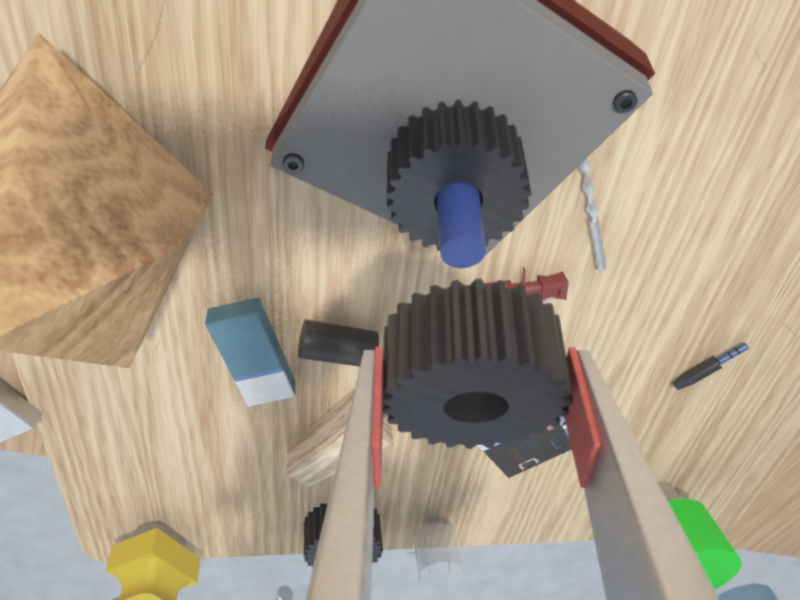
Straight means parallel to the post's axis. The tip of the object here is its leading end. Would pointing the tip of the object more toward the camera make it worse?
Yes
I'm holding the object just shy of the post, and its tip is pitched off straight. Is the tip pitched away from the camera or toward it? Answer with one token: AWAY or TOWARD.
TOWARD
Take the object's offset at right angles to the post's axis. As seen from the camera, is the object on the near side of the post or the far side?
near
